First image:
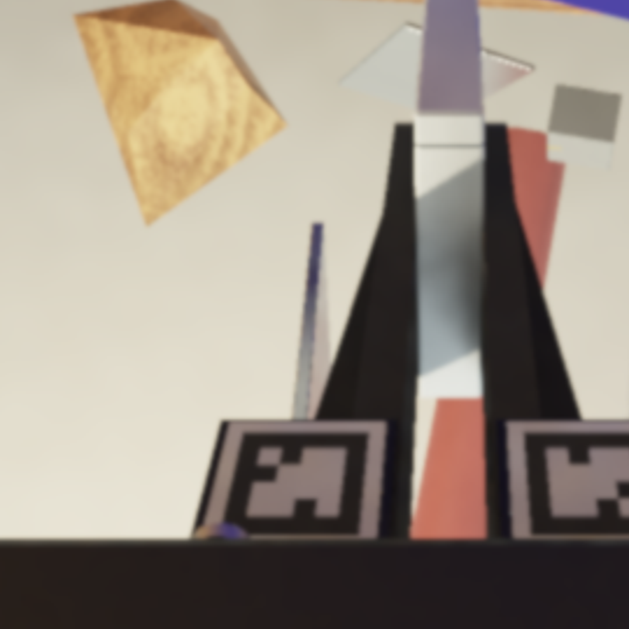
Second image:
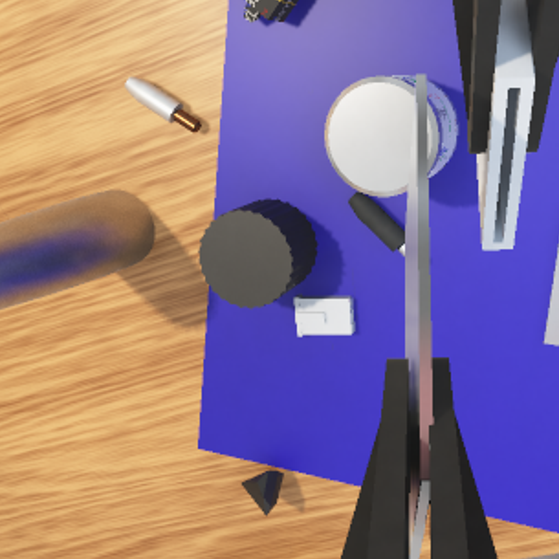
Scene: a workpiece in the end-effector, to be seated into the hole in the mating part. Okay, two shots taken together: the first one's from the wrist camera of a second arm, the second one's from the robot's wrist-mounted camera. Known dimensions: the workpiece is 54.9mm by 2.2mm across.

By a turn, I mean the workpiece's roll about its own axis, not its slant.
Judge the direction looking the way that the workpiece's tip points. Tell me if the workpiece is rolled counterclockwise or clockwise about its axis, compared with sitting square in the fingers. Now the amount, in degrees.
Clockwise, 4°

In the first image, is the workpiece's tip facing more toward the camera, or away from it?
Toward

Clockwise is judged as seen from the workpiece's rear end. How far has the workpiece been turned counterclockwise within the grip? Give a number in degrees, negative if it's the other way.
-4

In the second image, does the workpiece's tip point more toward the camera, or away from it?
Away
